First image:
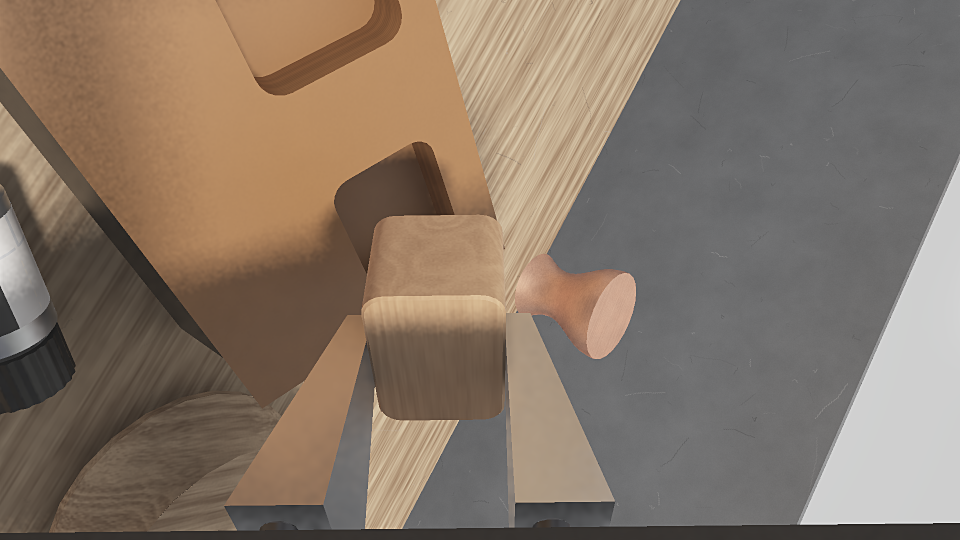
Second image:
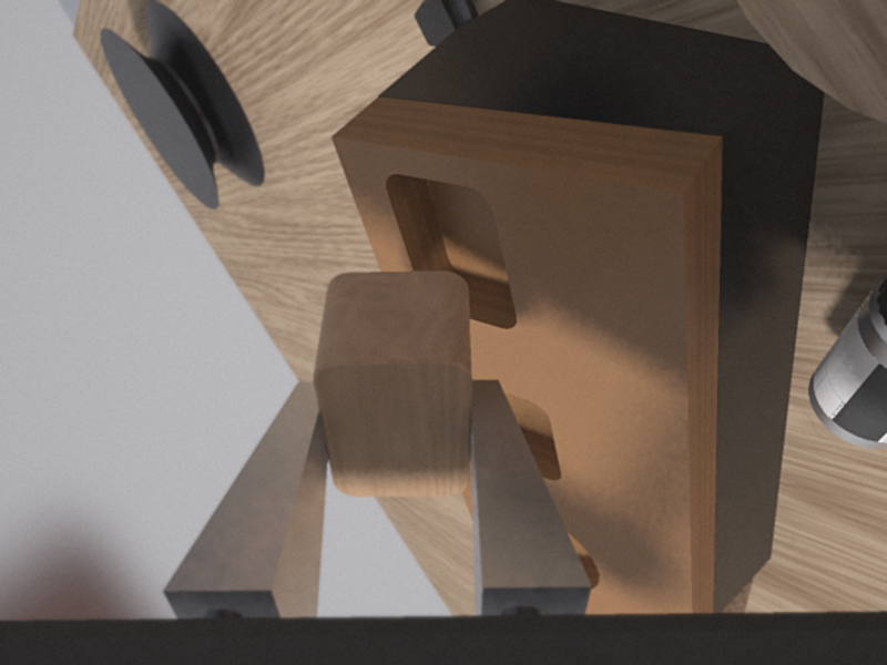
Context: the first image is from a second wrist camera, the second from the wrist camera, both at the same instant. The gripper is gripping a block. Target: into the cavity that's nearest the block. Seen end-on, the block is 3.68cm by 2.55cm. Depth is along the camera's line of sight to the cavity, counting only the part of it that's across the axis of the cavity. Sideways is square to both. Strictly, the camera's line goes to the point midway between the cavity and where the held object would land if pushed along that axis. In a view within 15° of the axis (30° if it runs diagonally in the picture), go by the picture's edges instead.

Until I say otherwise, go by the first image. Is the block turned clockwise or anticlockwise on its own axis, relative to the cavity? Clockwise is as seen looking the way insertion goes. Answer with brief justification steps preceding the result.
Across its leading end, its midline runs from (384, 281) to (499, 280)
Matched to the cavity, that would run from (387, 290) to (498, 271)
So it's rolled about 12° clockwise
Final answer: clockwise

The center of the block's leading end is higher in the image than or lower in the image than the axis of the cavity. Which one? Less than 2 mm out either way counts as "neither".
lower

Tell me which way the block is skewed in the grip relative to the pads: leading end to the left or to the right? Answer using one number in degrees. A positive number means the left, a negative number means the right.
0

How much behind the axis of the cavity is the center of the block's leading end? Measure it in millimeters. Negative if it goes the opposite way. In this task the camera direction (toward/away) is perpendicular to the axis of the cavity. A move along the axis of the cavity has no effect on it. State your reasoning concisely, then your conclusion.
The first image: leading end at (442, 280), cavity at (404, 225)
The second image: leading end at (401, 343), cavity at (452, 255)
Let g be the gap along the axis, d the offset away from the first image's camera, and s the offset downward in the first image
s ≈ 3.3 mm
In the first image it looks 13.8 mm out along the axis: 0.65 g + 0.76 d - 0.01 s = 13.8
In the second image it looks 19.2 mm out along the axis: 0.81 g - 0.27 d - 0.51 s = 19.2
Solving: g = 24.8 mm, d = -3.0 mm
Final answer: -3.0

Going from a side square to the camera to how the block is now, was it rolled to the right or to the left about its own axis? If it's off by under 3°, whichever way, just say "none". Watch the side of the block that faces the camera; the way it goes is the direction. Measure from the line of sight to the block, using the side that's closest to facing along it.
left

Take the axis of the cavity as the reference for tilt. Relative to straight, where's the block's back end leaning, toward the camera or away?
It's leaning toward the camera.

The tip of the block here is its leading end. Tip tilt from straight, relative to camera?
13° away from the camera.

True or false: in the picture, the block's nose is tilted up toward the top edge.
True

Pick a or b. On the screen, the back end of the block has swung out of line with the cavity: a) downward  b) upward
a
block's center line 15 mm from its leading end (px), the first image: (439, 334)
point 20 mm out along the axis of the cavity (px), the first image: (447, 265)
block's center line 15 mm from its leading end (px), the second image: (398, 402)
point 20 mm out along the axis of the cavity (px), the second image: (397, 316)
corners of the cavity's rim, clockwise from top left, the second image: (379, 170), (488, 190), (520, 333), (424, 305)
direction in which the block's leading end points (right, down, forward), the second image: [0.00, -0.69, 0.72]
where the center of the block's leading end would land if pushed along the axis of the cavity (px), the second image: (470, 264)
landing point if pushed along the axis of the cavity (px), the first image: (387, 229)
